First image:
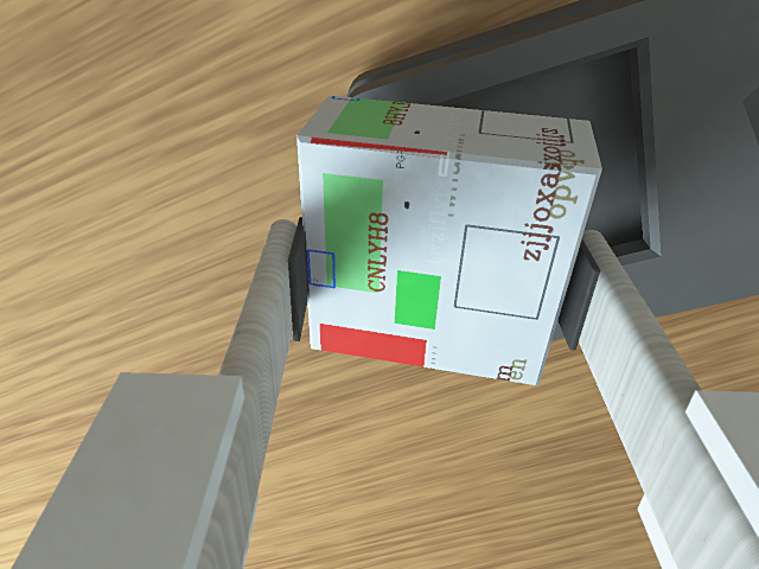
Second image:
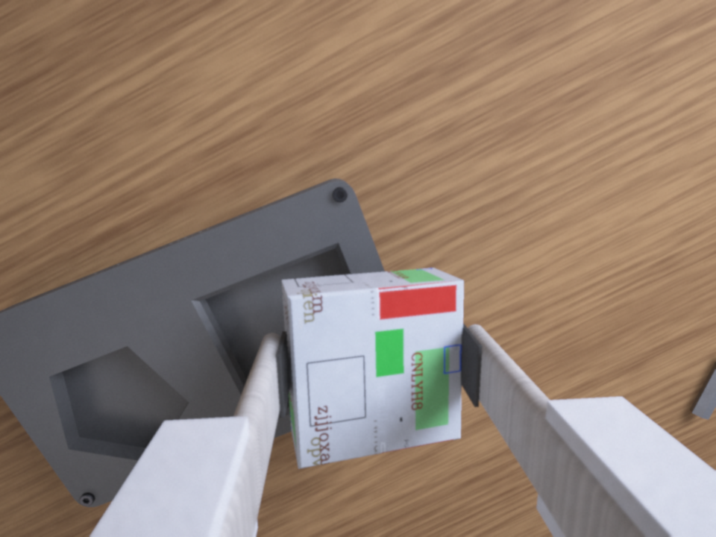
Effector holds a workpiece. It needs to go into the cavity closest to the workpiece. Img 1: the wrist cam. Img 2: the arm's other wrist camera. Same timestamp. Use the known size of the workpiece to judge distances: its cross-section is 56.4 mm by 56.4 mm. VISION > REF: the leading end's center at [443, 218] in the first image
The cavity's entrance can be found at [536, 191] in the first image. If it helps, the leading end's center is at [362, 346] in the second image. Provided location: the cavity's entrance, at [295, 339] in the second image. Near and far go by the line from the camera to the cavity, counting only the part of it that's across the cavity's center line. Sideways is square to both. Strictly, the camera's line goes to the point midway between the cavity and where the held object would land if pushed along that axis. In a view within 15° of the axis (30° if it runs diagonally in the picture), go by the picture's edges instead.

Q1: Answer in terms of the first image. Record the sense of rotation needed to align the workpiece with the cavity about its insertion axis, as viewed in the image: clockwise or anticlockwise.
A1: anticlockwise

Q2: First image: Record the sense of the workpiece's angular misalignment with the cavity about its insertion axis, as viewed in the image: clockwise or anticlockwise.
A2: clockwise

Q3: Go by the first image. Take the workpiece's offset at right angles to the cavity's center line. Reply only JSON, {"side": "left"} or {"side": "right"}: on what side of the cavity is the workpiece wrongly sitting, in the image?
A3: {"side": "left"}

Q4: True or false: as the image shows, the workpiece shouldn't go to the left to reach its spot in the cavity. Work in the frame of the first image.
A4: True
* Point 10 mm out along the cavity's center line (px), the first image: [544, 208]
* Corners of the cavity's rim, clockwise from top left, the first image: [403, 122], [640, 48], [653, 252], [456, 300]
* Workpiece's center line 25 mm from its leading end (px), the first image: [430, 276]
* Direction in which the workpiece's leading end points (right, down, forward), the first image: [0.20, -0.59, 0.78]
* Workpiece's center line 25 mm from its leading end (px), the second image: [382, 374]
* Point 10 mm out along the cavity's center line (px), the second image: [294, 350]
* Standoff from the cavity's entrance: 14.3 mm
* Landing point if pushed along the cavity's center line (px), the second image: [359, 331]
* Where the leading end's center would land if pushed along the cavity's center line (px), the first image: [439, 193]

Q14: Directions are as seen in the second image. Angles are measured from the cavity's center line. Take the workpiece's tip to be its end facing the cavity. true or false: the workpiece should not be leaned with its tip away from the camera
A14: true

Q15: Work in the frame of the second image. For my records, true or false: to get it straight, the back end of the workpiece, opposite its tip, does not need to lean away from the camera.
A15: False
